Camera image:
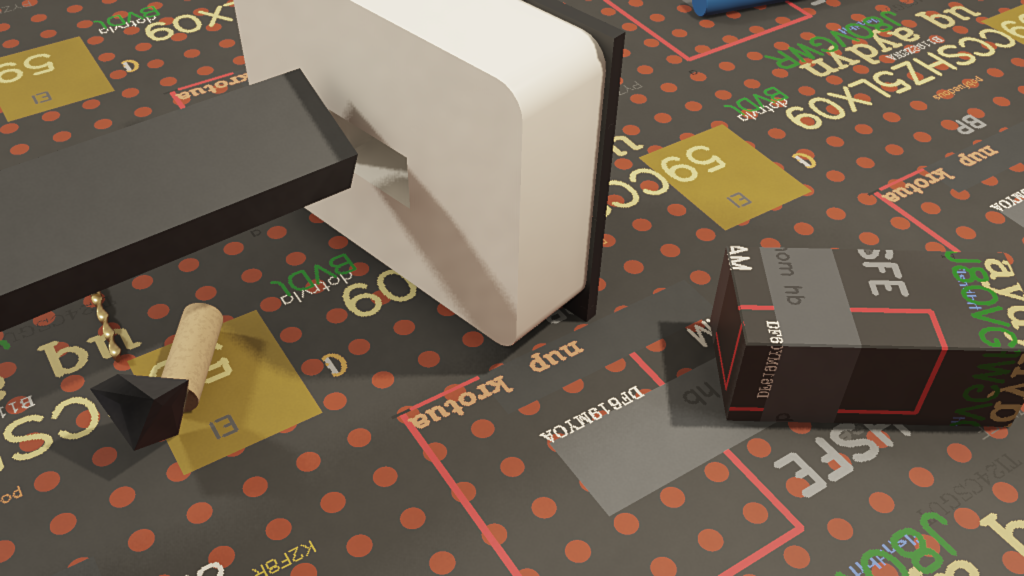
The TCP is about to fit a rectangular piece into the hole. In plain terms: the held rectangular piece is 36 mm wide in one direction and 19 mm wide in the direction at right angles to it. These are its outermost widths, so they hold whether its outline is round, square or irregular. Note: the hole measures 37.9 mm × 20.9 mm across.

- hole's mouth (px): (369, 158)
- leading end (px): (325, 128)
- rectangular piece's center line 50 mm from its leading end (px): (177, 184)
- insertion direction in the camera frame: [0.68, -0.50, 0.53]
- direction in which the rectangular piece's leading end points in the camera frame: [0.80, -0.40, 0.45]

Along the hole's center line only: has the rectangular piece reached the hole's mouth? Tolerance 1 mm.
no
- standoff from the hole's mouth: 1.02 cm
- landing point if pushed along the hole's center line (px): (350, 115)

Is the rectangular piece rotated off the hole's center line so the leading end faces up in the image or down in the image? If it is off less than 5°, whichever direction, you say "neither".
down

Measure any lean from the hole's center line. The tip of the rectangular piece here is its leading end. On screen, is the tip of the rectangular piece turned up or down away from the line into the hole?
down

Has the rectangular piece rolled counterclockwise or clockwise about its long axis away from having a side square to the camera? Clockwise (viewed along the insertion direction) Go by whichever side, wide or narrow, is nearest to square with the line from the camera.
counterclockwise

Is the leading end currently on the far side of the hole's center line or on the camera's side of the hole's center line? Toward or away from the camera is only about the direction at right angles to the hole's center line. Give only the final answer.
camera's side

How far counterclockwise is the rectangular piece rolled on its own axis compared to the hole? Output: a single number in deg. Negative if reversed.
-22

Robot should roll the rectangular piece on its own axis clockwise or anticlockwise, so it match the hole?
anticlockwise

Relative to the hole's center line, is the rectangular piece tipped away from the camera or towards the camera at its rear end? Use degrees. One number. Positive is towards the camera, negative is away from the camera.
-7

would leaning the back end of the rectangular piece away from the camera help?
no

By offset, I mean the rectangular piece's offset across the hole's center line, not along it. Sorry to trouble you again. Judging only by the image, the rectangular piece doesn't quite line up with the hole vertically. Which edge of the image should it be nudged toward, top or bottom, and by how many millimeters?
Bottom, 15.1 mm

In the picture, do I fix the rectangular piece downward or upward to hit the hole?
Fix it downward in the picture.
